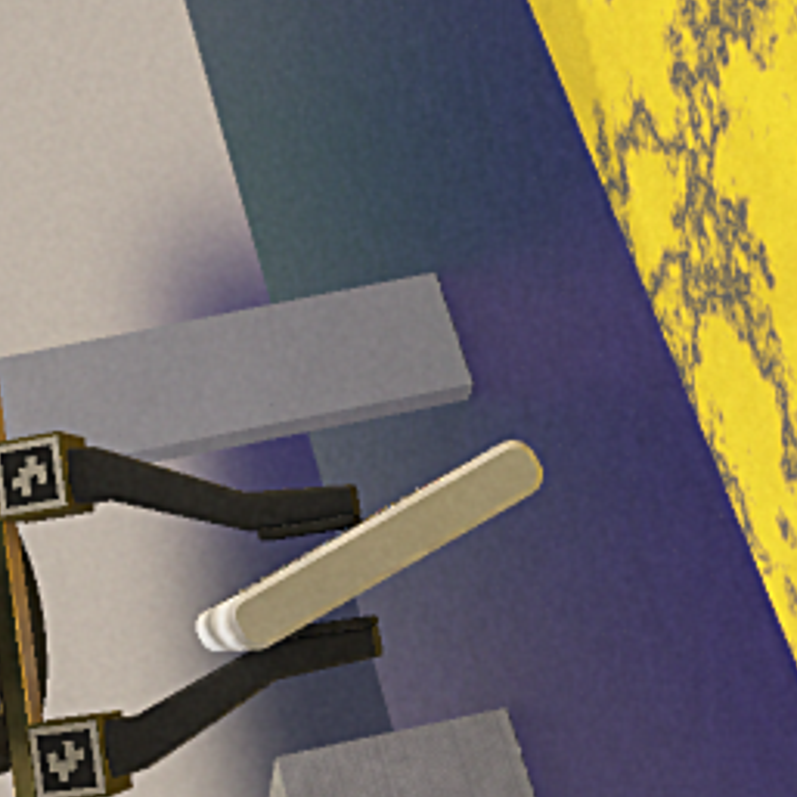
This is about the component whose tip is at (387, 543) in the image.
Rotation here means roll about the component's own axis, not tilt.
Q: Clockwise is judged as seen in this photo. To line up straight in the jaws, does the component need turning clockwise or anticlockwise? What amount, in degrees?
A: 22° clockwise
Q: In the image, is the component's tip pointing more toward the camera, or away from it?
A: Toward
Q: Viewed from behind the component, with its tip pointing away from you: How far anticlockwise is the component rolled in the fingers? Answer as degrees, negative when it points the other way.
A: -22
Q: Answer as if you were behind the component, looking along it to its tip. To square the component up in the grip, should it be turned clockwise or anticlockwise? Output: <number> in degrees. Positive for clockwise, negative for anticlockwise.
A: -22
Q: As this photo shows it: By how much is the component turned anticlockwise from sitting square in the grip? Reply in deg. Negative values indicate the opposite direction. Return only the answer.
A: +22
